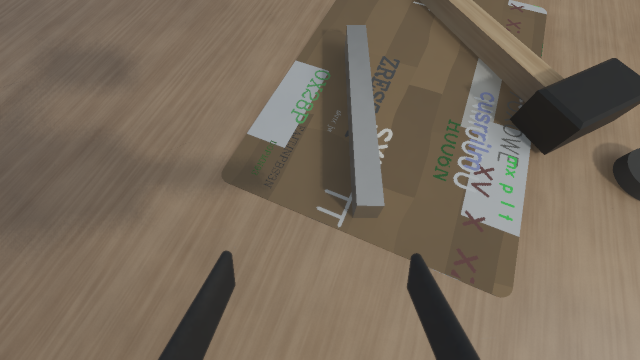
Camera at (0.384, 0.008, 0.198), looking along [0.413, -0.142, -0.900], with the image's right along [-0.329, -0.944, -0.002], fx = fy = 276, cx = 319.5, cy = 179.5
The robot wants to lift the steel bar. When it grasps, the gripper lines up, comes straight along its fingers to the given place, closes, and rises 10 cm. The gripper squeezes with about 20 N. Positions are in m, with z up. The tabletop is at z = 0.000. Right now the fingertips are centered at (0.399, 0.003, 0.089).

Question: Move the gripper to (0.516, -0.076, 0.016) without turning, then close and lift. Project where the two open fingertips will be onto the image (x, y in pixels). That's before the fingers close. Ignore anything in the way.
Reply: (323, 111) and (402, 112)

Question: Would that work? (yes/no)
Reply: yes
